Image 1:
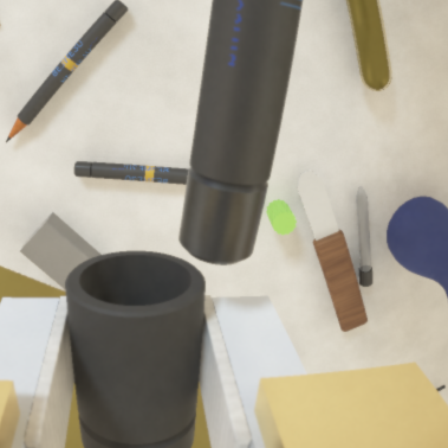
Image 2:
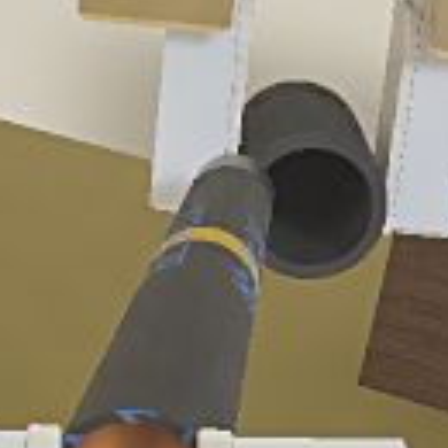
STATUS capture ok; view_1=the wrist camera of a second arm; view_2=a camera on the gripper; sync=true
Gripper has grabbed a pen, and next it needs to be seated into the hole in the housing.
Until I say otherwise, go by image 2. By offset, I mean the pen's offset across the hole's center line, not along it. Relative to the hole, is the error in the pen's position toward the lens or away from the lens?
Toward the lens

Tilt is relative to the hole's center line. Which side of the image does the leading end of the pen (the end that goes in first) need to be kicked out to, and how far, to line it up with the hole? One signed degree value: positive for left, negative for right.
3°

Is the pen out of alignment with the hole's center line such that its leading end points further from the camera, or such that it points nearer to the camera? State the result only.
further
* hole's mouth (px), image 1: [135, 277]
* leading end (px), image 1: [215, 249]
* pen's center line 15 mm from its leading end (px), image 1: [235, 138]
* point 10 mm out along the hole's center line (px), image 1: [134, 208]
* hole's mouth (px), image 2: [311, 208]
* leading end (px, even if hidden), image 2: [232, 192]
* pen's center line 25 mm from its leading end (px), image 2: [218, 236]
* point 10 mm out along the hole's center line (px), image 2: [318, 233]
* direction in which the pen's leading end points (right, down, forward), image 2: [0.08, -0.20, 0.98]
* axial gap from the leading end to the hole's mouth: 5.3 mm
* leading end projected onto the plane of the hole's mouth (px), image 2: [232, 180]
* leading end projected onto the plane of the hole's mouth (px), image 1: [212, 285]
